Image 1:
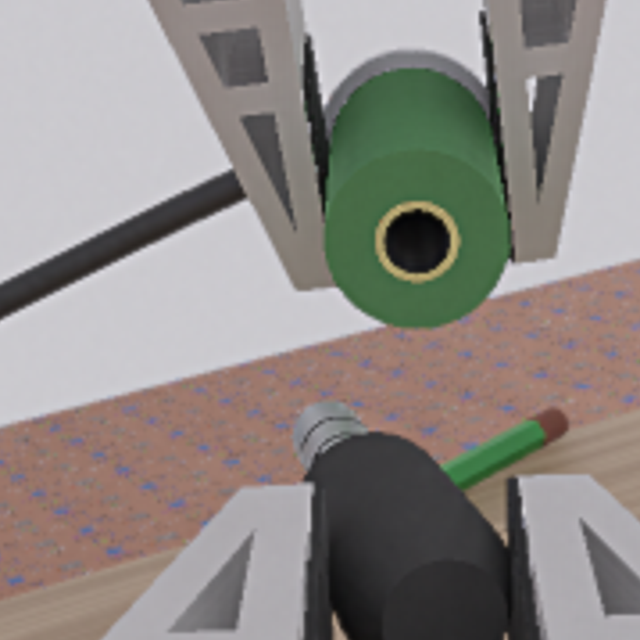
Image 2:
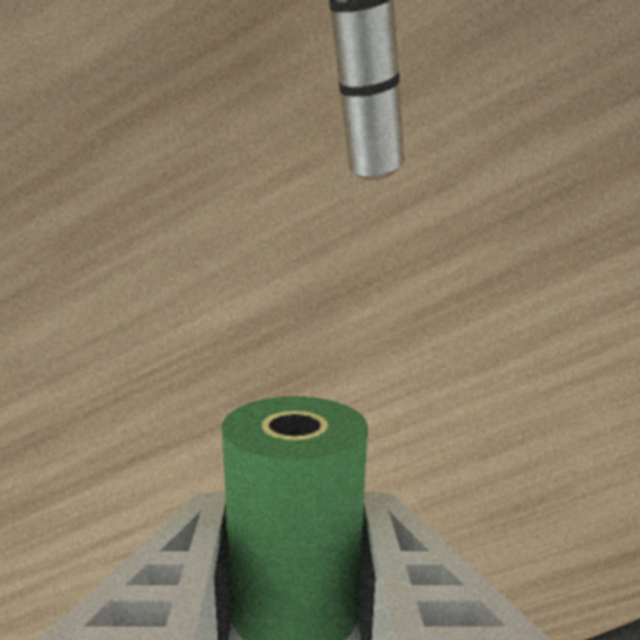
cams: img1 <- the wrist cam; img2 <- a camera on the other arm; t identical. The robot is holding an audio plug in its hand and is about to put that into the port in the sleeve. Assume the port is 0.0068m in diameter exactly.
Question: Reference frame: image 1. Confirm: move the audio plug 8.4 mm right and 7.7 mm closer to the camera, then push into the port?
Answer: No. Swing the audio plug's tail end 8 deg left and 15 deg farther from the camera, pivoting on its tip. Then make that move, and push it straight in.
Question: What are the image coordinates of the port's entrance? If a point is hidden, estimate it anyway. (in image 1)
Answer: (417, 241)
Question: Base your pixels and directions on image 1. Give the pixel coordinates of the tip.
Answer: (326, 434)
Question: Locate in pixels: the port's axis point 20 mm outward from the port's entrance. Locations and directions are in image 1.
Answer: (421, 316)
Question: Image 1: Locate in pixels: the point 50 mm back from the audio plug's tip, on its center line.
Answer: (418, 578)
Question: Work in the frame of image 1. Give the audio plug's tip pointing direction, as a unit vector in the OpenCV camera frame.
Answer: [-0.18, -0.25, 0.95]
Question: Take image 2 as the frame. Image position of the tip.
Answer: (377, 171)
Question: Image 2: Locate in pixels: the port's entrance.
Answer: (294, 425)
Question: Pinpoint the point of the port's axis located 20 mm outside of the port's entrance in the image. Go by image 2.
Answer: (294, 264)
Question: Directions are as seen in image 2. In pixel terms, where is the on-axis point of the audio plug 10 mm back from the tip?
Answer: (368, 74)
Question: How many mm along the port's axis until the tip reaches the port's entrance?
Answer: 28.7 mm
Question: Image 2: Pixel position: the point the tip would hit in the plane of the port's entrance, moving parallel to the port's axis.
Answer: (364, 404)
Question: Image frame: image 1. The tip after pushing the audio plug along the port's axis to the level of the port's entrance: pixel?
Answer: (333, 313)
